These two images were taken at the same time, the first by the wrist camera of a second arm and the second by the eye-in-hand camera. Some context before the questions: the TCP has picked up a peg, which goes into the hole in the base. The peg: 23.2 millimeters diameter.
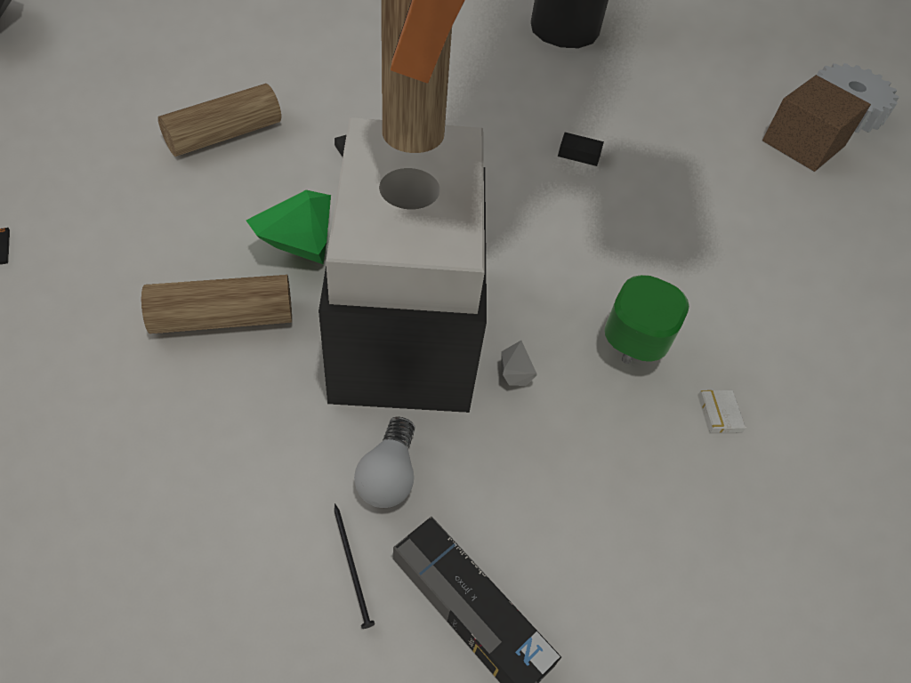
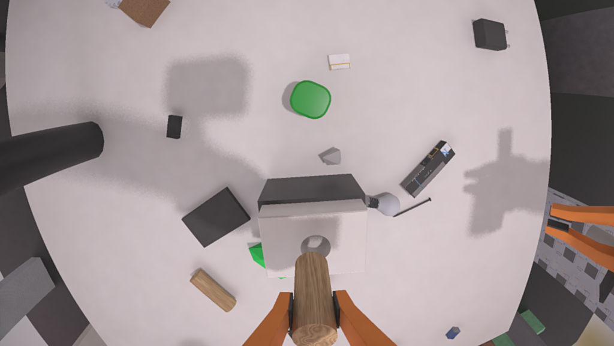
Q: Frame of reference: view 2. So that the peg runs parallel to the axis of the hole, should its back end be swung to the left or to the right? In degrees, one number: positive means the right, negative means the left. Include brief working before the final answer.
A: Leading end at (311,265)
50 mm back along its center line: (313,316)
If it were straight, that would be at (314,315)
The difference has a component of 0.5 px to the left
At about 1.83 px/mm, that's 0.5 / 1.83 = 0.3 mm
Its back end leans asin(0.3 / 50) = 0° that way
So: 0
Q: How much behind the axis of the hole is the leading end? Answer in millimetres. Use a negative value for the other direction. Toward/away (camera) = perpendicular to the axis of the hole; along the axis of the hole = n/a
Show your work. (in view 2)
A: View 2: leading end at (311,265), hole at (315,248)
View 1: leading end at (413,133), hole at (409,188)
Let g be the gap along the axis, d the offset away from view 2's camera, and s the offset to the right in view 2
s ≈ -4.1 mm
In view 2 it looks 11.9 mm out along the axis: 0.53 g + 0.85 d + 0.02 s = 11.9
In view 1 it looks 20.2 mm out along the axis: 0.75 g + 0.01 d - 0.66 s = 20.2
Solving: g = 23.3 mm, d = -0.5 mm
So: -0.5
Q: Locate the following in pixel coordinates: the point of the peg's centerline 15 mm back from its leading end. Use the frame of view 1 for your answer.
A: (414,98)
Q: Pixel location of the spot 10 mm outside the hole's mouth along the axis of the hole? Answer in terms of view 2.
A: (316,255)
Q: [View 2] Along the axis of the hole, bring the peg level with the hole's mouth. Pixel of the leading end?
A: (310,248)
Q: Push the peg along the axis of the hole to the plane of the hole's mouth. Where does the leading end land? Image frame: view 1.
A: (410,181)
